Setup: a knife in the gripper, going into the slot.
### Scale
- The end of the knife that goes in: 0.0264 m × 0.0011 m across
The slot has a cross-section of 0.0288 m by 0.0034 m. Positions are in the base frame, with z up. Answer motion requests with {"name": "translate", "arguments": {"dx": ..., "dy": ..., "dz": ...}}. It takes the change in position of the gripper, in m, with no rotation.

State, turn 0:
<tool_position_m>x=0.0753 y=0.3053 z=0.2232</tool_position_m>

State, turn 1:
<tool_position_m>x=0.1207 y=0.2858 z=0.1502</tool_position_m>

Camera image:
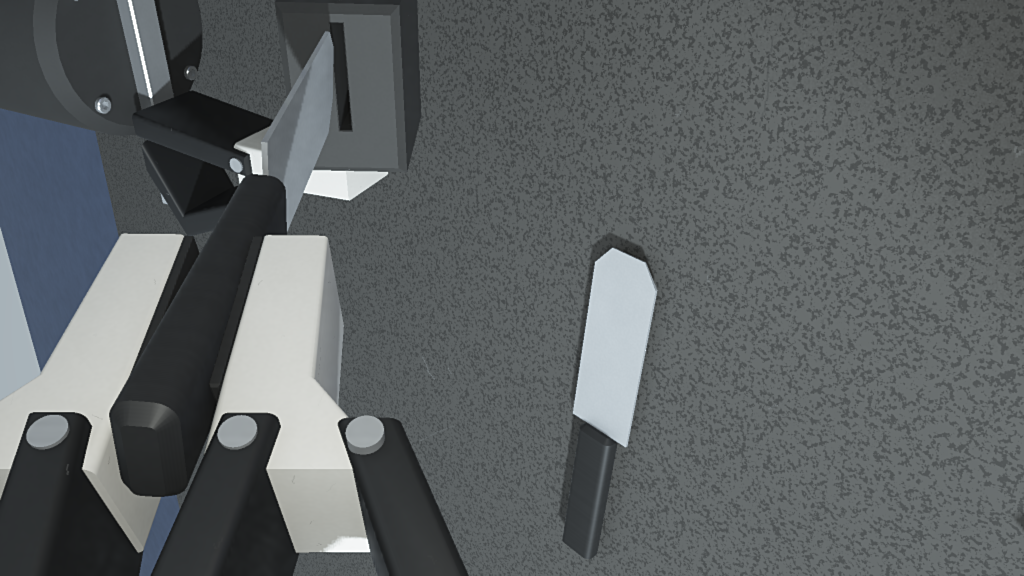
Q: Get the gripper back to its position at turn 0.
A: {"name": "translate", "arguments": {"dx": -0.0454, "dy": 0.0195, "dz": 0.0730}}
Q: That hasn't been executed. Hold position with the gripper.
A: {"name": "translate", "arguments": {"dx": 0.0000, "dy": 0.0000, "dz": 0.0000}}
